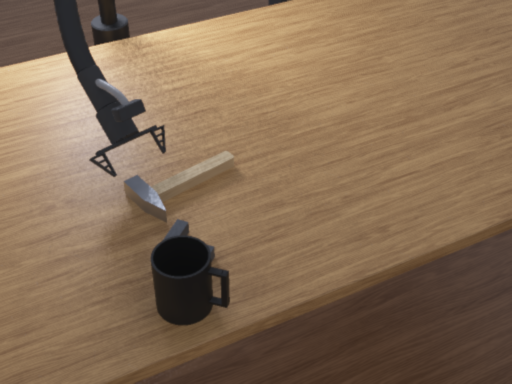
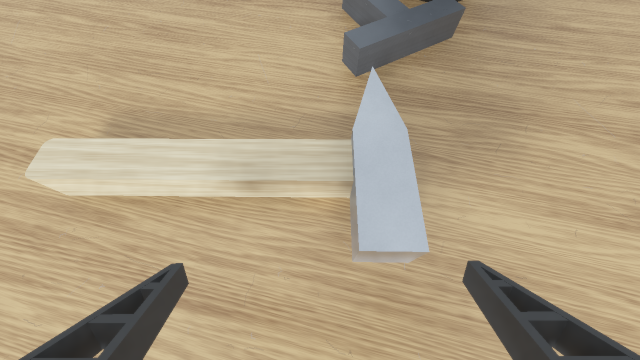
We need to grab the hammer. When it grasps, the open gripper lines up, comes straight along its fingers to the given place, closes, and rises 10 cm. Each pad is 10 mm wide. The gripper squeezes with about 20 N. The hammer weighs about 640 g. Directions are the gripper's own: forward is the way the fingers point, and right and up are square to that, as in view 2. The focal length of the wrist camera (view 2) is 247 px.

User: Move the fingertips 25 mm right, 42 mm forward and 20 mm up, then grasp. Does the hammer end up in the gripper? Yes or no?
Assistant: Yes

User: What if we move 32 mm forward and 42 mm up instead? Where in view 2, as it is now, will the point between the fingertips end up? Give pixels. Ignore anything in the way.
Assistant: [322, 137]

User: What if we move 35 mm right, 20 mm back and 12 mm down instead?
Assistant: [441, 352]

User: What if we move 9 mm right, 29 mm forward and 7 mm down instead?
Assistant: [343, 239]

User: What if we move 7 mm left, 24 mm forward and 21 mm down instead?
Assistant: [310, 269]

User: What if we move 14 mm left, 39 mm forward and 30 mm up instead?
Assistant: [292, 160]

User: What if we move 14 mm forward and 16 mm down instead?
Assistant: [324, 277]
